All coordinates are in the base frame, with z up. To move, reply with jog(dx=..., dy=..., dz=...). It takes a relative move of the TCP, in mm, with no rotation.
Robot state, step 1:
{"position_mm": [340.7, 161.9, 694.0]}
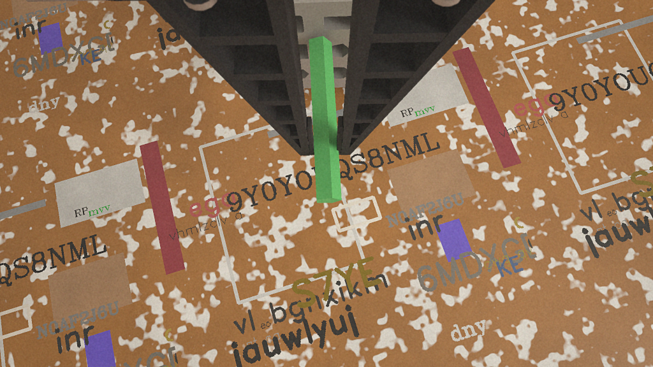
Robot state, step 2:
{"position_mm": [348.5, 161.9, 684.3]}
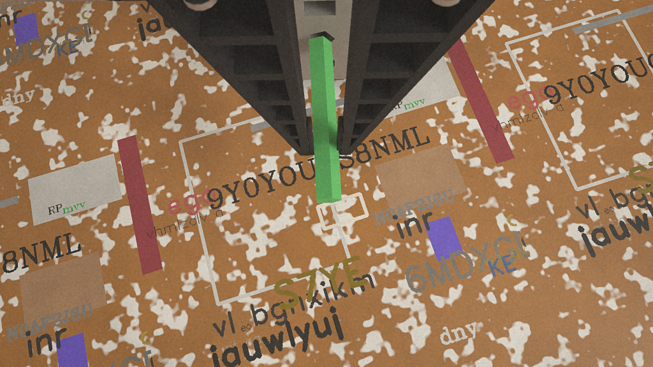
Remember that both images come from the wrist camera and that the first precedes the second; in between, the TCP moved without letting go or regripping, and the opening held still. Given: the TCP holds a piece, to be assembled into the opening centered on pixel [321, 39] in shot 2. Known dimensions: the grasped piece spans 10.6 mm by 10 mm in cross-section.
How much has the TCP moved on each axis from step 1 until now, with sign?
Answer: [7.8, 0.0, -9.7]
